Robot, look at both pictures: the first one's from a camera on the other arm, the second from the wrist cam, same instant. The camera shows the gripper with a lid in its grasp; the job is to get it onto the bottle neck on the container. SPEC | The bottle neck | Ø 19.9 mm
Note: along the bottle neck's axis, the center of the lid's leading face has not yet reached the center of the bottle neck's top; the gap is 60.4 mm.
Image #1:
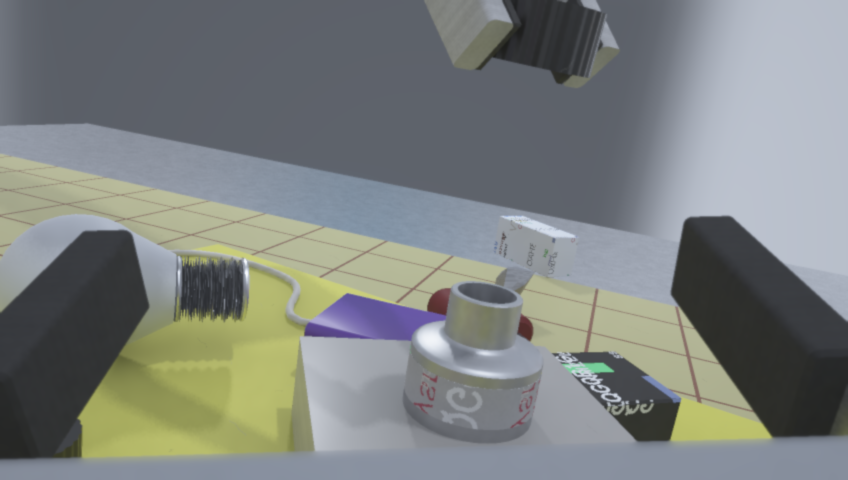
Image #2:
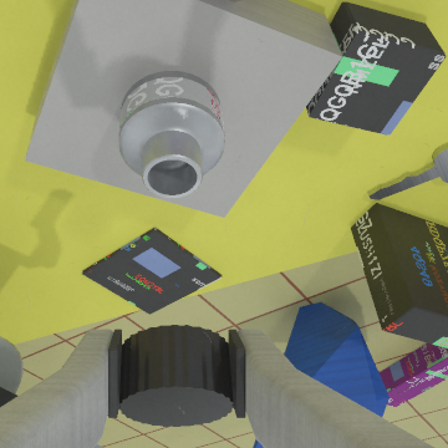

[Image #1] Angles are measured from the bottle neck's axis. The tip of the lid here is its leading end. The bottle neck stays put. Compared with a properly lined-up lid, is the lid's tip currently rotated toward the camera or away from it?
The tip is rotated 3° away from the camera.
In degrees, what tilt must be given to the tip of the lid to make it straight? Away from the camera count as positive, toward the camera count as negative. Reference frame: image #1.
-3°
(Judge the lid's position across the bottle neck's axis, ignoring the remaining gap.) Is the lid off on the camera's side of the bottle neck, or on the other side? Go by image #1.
the camera's side
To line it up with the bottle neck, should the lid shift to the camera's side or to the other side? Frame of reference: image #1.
the other side
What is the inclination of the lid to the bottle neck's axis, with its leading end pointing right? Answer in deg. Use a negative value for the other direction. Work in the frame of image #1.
-4
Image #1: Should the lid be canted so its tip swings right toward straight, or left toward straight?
Right
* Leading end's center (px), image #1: x=534, y=66
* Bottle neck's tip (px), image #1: x=487, y=292
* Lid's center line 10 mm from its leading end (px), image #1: x=545, y=24
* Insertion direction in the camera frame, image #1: [-0.15, 0.96, 0.24]
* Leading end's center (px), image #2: x=175, y=349
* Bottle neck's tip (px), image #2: x=172, y=177
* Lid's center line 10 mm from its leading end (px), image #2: x=175, y=388
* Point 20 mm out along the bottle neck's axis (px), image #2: x=173, y=224
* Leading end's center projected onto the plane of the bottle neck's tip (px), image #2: x=172, y=182
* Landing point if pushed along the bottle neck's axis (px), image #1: x=492, y=295
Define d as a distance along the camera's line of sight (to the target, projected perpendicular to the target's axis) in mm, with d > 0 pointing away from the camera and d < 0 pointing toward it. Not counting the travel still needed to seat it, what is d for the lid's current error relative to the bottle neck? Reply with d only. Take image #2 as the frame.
2.1
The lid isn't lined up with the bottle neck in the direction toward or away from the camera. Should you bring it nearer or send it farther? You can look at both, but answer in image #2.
Nearer
